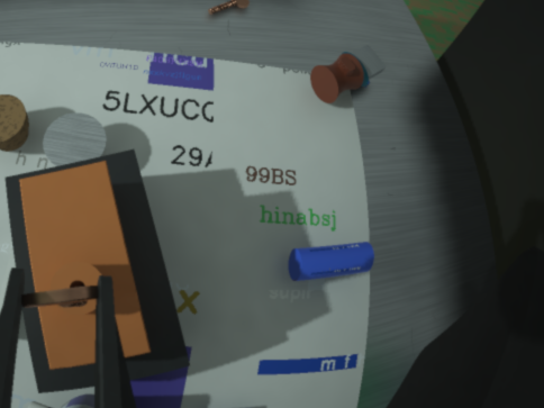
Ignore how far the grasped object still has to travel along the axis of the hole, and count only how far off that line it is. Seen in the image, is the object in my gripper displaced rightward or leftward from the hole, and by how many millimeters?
Rightward, 2 mm
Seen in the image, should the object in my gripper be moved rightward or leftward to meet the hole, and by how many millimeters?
Leftward, 2 mm
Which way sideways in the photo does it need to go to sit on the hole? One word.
left
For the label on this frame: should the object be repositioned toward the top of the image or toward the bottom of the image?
Top
